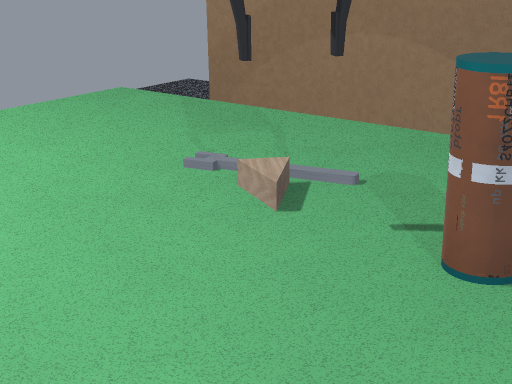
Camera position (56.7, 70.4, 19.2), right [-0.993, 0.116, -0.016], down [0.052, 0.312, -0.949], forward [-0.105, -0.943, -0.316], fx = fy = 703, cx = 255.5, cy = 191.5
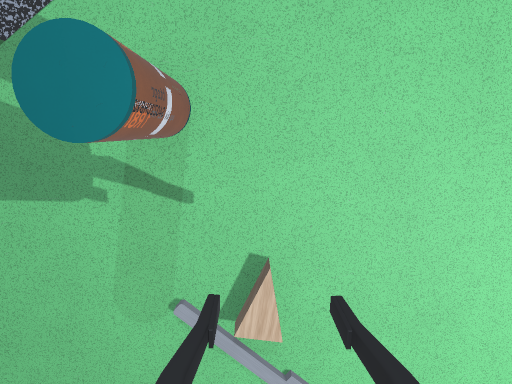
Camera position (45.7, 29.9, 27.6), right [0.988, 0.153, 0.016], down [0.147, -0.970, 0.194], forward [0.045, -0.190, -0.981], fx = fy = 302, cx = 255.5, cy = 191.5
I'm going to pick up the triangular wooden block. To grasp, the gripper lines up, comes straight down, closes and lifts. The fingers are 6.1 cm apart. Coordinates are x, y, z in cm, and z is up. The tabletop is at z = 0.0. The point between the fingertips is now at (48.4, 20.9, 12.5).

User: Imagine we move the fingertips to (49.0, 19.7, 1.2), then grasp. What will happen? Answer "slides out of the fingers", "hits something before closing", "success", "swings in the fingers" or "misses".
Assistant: misses

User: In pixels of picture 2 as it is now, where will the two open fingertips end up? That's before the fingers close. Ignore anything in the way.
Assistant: (236, 247) and (302, 248)

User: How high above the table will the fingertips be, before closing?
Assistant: 1.2 cm

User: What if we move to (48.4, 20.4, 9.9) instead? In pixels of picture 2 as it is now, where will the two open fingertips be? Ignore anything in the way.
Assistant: (223, 286) and (318, 287)

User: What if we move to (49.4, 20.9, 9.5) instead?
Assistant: (238, 279) and (331, 280)

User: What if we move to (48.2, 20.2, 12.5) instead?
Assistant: (213, 312) and (322, 313)

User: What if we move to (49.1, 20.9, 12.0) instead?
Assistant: (232, 299) and (339, 300)

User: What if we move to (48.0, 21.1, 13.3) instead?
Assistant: (210, 307) and (326, 308)

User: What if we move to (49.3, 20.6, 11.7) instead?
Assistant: (234, 301) and (339, 303)

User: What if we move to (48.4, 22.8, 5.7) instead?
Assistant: (232, 230) and (312, 231)

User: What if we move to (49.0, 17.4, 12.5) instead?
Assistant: (222, 359) and (327, 359)
